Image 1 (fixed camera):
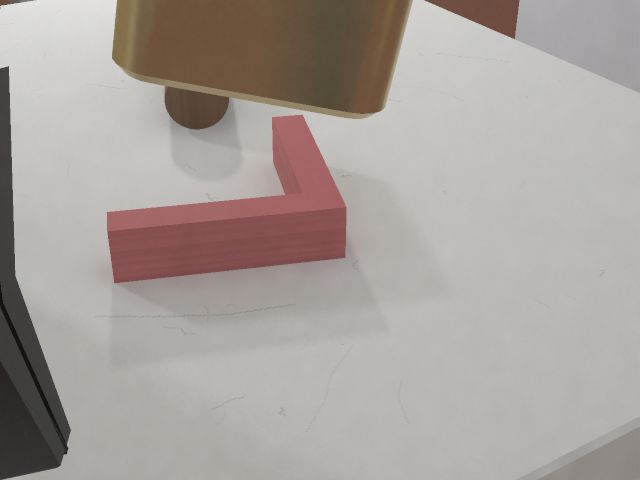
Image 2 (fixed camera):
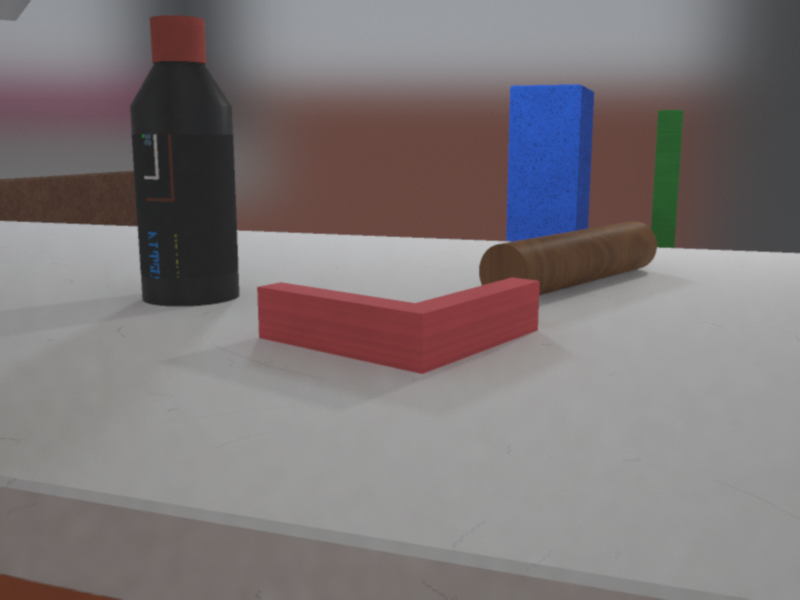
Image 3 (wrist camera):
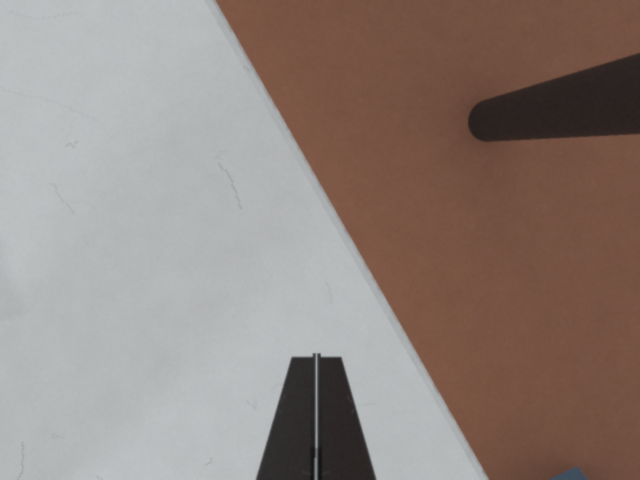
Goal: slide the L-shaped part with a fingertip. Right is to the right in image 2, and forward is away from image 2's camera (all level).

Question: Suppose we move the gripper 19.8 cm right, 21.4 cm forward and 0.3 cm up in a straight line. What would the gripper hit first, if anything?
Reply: Nothing
